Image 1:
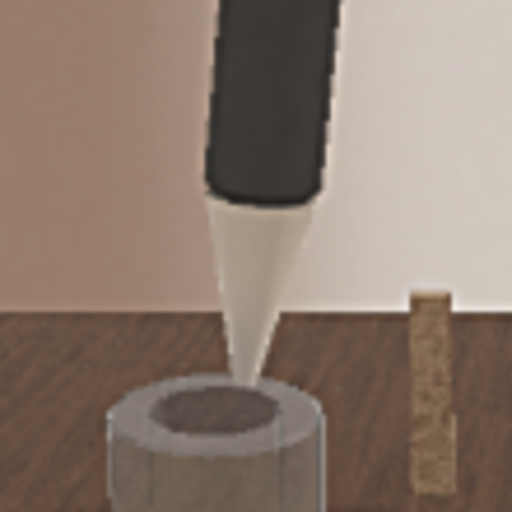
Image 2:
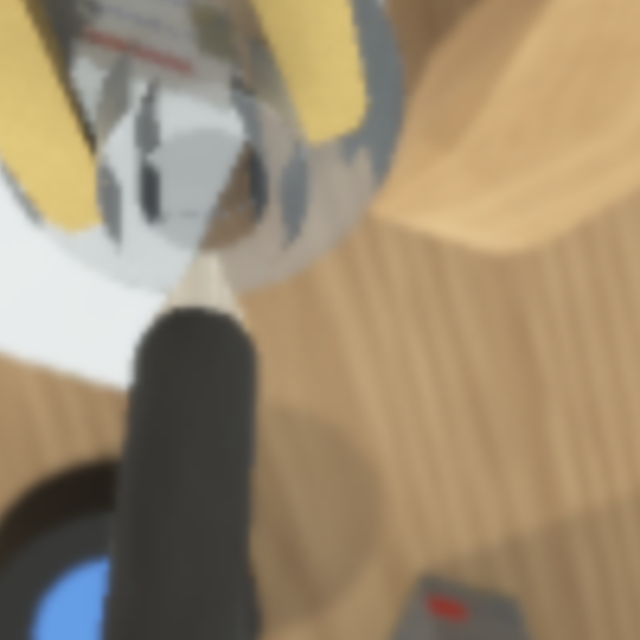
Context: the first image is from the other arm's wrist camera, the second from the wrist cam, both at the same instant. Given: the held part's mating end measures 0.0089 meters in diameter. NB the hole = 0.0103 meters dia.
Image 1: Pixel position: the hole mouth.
(214, 410)

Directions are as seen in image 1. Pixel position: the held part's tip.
(244, 382)

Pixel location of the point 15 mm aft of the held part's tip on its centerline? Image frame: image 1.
(261, 202)

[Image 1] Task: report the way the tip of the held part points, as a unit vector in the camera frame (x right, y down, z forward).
[-0.10, 0.96, 0.28]

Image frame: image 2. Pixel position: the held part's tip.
(205, 261)

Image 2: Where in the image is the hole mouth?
(203, 190)

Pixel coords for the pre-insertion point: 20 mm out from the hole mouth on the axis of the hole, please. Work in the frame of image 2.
(211, 286)

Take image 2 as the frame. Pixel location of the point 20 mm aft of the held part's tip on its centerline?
(194, 387)

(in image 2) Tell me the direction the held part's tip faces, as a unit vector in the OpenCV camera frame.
[-0.02, -0.52, 0.85]

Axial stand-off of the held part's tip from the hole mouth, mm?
0.2 mm

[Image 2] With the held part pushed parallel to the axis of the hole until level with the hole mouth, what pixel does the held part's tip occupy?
(204, 260)

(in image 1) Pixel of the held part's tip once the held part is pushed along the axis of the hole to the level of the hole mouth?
(244, 385)

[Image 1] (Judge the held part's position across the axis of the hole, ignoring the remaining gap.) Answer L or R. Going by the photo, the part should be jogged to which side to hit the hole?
L

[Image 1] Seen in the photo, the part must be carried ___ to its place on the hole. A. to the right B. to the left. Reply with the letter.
B

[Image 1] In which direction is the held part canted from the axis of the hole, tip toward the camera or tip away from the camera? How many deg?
toward, 4 degrees

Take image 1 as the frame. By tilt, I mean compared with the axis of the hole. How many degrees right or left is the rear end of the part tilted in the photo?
6° right.

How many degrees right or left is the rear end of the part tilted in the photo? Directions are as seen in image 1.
6° right.

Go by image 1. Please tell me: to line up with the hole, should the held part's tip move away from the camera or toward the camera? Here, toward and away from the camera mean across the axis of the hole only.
toward

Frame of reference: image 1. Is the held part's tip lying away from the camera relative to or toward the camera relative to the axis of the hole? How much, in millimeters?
away, 5.4 mm

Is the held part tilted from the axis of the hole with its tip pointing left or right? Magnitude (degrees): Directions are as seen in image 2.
right, 4 degrees
